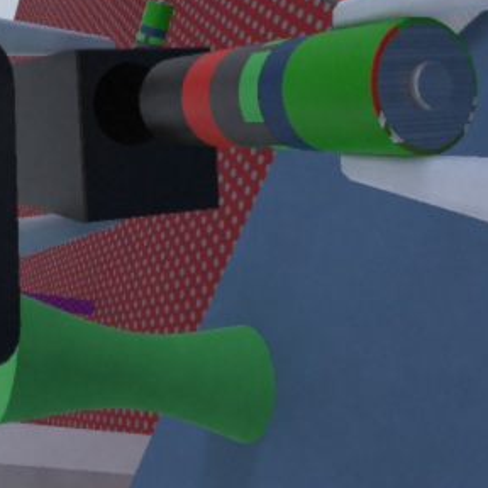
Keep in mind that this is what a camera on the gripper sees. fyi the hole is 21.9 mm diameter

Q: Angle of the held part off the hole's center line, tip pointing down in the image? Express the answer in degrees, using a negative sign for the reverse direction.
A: 0
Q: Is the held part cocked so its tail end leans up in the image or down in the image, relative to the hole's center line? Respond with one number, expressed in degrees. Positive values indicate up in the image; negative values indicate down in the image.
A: 0
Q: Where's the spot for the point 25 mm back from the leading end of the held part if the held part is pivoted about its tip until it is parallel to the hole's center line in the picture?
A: [243, 98]
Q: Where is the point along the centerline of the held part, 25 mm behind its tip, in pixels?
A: [241, 97]
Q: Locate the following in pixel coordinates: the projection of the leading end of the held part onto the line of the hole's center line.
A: [164, 102]
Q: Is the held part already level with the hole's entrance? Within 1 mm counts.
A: No
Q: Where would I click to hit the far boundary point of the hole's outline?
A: [167, 101]
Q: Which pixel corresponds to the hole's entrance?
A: [131, 103]
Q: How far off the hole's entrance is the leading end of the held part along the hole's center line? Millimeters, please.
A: 16 mm
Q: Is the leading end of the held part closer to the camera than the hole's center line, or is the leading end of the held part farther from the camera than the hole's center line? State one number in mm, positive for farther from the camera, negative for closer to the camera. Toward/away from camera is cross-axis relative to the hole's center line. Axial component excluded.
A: +4
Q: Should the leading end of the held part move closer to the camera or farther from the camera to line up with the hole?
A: Closer
